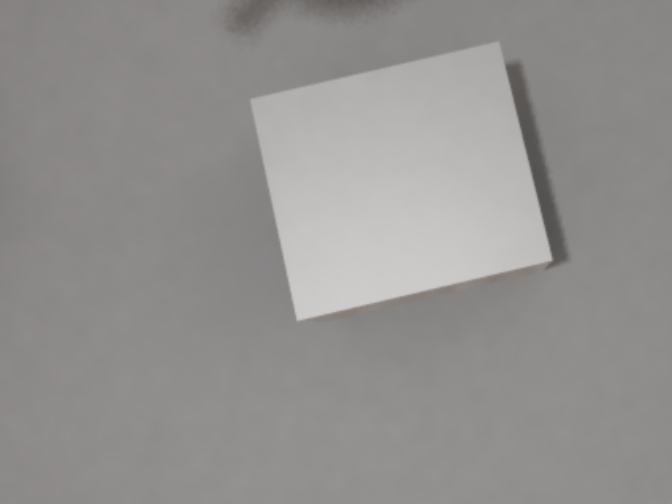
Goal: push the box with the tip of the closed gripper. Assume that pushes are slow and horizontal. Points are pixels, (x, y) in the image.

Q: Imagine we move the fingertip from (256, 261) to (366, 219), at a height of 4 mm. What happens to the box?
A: It slides along with almost no turn.
